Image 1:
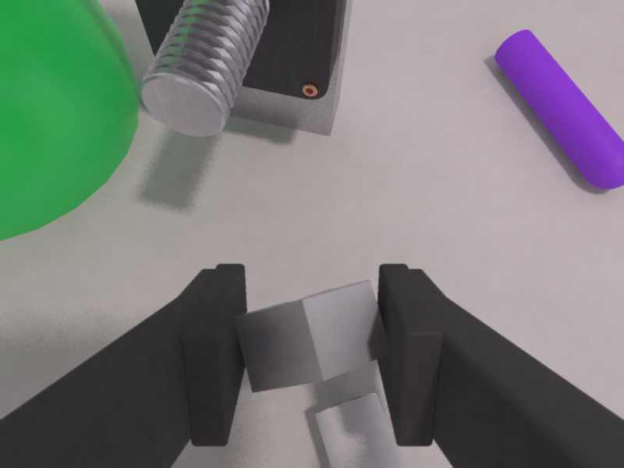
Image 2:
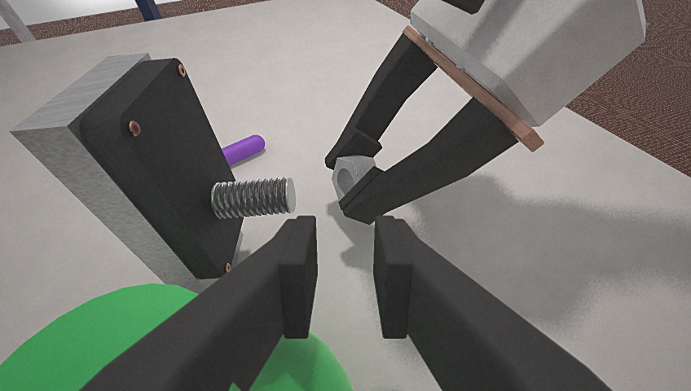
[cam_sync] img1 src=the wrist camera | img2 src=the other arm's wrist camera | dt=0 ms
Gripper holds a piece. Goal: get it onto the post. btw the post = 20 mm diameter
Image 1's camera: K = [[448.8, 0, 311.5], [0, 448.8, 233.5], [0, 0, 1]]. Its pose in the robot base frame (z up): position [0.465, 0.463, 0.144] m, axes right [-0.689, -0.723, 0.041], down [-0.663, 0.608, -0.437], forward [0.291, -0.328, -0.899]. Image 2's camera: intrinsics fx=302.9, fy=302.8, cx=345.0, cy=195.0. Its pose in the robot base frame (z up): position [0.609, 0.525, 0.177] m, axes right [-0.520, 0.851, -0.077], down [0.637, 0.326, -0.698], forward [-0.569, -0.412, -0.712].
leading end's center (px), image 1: (302, 297)
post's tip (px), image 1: (182, 110)
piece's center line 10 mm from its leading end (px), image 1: (313, 337)
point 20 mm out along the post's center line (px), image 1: (148, 183)
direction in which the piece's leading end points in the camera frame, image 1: [-0.27, -0.96, 0.12]
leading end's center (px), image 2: (345, 183)
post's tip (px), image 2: (292, 194)
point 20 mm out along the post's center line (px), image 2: (329, 191)
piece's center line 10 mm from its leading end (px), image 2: (357, 180)
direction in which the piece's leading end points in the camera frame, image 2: [-0.83, 0.20, -0.52]
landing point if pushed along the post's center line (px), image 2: (304, 186)
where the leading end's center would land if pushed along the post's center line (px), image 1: (325, 203)
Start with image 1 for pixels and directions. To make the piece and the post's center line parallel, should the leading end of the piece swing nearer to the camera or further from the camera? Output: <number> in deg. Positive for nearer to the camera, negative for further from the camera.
-11.9
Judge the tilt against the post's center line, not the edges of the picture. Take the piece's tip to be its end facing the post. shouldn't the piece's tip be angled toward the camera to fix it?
no
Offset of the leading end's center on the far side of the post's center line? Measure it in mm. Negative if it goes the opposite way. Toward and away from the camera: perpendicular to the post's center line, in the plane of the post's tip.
18.1
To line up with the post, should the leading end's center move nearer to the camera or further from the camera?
nearer
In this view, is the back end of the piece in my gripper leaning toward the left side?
No
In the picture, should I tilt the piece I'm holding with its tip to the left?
No
